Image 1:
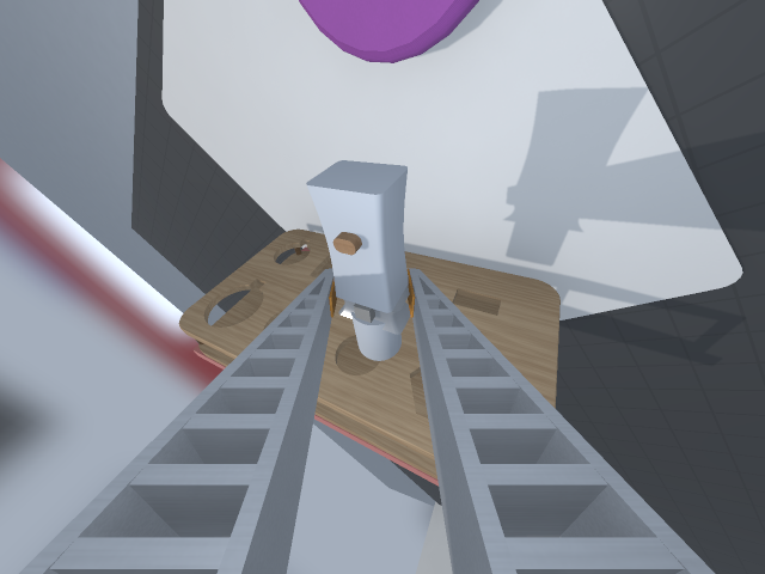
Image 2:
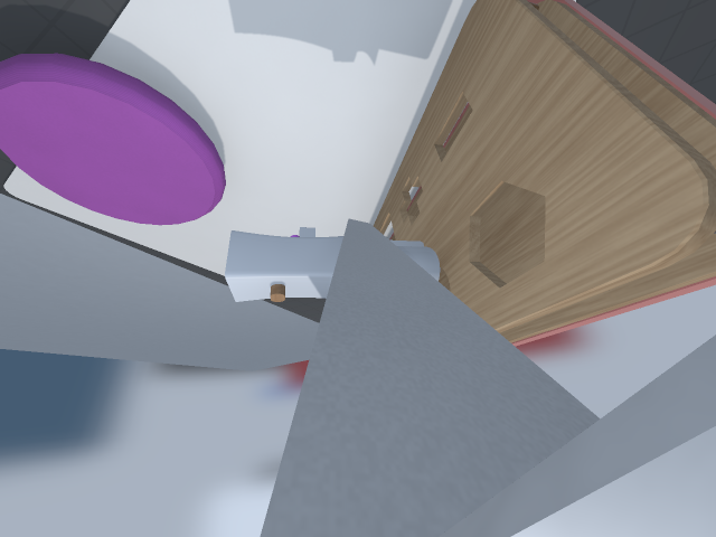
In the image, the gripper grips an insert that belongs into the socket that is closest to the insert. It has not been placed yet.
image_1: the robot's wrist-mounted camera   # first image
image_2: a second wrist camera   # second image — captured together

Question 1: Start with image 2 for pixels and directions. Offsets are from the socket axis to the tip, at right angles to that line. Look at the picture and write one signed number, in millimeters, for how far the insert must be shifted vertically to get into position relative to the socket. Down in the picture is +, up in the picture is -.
+9 mm
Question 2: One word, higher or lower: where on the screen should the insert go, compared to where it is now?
lower
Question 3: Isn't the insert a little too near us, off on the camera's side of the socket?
Yes
